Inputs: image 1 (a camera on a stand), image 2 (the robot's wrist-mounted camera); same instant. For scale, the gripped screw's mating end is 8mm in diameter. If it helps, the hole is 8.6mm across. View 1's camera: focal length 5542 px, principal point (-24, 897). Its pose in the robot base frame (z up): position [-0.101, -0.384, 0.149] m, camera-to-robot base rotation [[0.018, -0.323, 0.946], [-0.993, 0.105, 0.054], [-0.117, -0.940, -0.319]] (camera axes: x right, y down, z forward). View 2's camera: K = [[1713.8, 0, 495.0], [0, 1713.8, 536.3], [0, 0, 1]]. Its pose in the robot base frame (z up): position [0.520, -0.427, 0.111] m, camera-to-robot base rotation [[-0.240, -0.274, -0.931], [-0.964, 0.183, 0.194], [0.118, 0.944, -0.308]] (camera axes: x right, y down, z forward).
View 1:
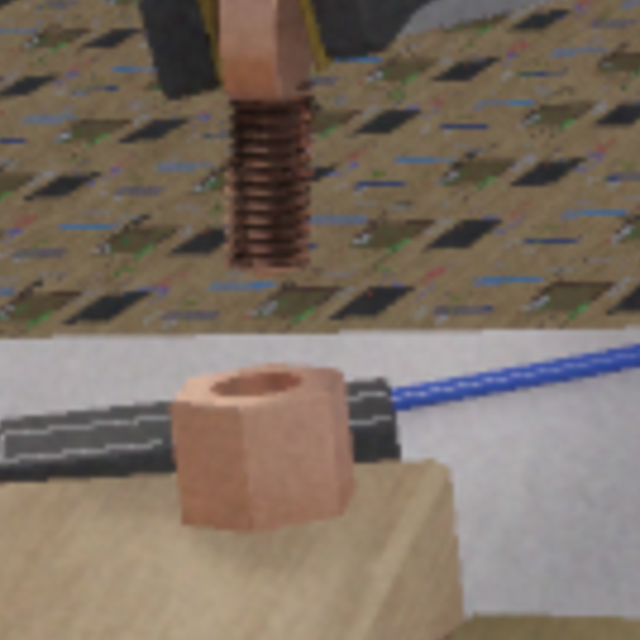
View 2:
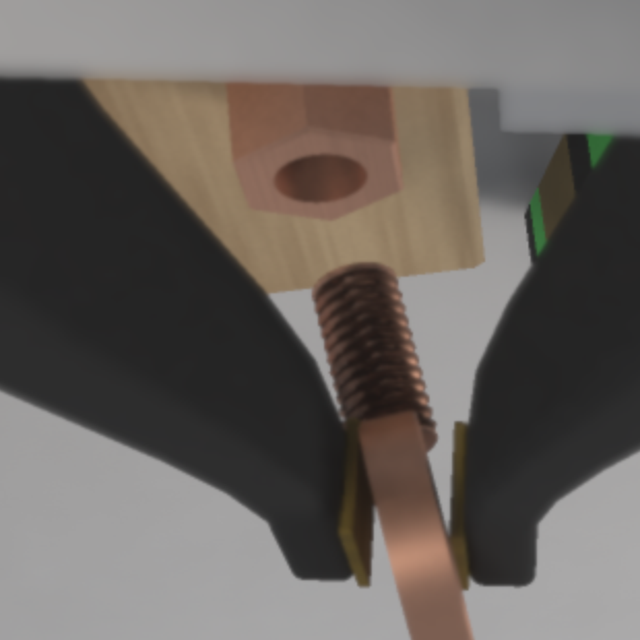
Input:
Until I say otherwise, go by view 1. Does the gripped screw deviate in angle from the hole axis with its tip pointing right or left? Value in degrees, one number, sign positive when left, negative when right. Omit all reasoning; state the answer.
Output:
7
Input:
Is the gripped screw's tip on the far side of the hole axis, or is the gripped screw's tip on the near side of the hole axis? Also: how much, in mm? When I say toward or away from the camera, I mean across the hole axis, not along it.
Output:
Near side, 0.3 mm
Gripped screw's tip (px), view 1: (266, 265)
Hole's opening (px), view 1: (256, 384)
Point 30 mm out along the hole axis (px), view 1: (222, 55)
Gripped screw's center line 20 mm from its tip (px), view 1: (273, 43)
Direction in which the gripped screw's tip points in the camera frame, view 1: [-0.01, 0.94, 0.34]
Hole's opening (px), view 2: (320, 179)
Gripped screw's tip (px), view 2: (353, 283)
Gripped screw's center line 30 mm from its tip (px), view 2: (432, 596)
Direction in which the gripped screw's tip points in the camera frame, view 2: [-0.25, -0.92, 0.31]
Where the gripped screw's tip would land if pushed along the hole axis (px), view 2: (342, 175)
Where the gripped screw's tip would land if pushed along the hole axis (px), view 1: (278, 383)
